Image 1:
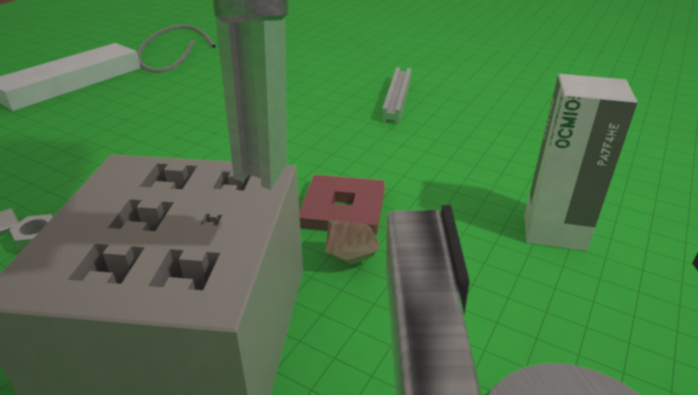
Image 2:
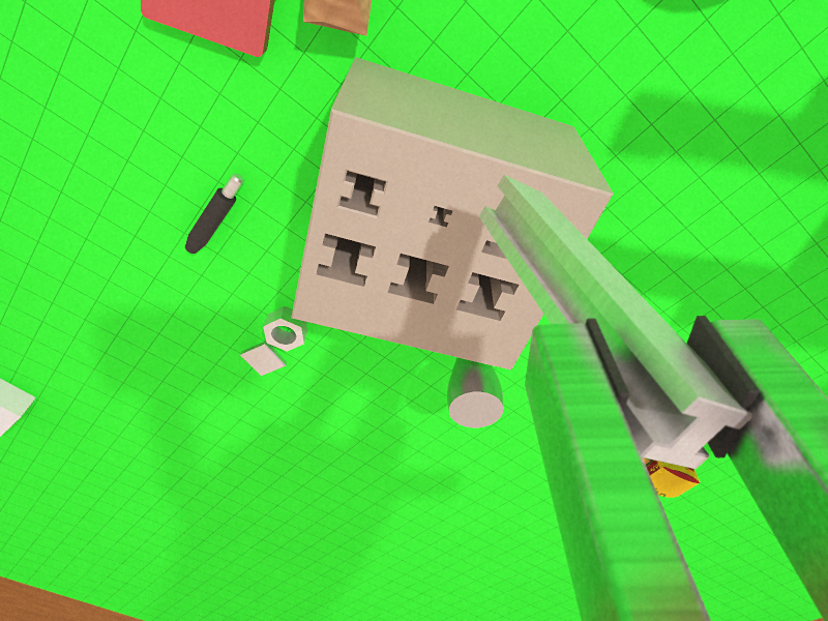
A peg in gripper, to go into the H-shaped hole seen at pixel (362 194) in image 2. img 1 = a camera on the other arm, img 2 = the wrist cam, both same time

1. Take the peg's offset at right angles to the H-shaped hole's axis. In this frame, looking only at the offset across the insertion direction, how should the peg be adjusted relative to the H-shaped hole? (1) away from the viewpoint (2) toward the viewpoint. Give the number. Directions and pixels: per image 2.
1

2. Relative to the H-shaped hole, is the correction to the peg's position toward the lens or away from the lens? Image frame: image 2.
Away from the lens

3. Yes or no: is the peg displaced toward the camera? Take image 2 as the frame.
Yes

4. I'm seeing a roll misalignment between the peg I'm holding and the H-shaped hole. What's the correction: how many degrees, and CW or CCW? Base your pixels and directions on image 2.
11.3° CCW

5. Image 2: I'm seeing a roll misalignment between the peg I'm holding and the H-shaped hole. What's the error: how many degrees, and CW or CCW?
11.3° CW

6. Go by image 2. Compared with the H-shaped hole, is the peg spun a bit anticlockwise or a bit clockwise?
clockwise

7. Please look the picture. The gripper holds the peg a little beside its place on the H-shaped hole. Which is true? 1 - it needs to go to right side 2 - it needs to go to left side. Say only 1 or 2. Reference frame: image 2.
2

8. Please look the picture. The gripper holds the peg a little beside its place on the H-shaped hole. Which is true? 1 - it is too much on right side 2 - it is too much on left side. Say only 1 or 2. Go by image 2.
1

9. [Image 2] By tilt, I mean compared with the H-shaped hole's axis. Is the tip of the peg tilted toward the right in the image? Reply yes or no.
no

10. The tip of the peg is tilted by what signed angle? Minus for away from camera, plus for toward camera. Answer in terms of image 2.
-2.1°

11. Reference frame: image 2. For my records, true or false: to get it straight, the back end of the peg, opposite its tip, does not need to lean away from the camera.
False

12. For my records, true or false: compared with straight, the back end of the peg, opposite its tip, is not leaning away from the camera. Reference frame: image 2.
True

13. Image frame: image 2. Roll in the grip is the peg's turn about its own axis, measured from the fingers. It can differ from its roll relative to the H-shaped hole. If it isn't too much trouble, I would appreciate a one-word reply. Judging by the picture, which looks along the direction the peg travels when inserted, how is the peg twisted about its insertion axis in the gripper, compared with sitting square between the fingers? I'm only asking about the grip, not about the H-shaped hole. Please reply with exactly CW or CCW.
CW
